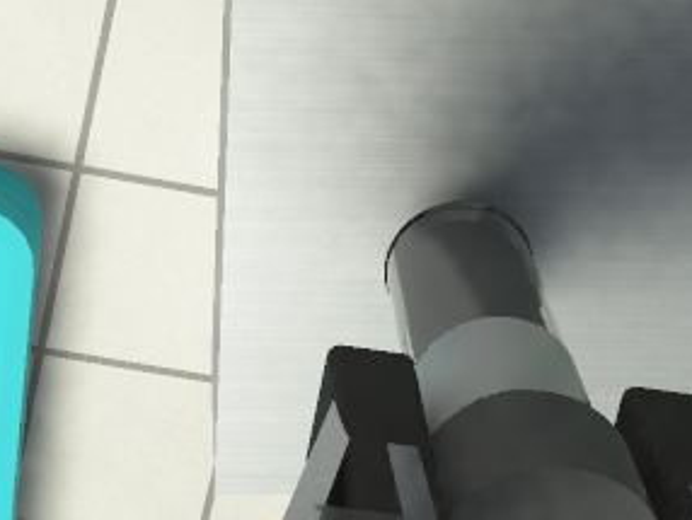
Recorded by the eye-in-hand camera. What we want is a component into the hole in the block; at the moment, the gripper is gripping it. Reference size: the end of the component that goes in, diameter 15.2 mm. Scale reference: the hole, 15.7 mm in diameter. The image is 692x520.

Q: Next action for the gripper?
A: It's lined up and straight, so guide it straight in.
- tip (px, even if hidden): [458, 268]
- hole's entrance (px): [458, 269]
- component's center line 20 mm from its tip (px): [489, 373]
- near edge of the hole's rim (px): [436, 205]
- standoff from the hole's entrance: 0 mm
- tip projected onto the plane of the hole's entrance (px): [457, 267]
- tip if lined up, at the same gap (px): [459, 270]
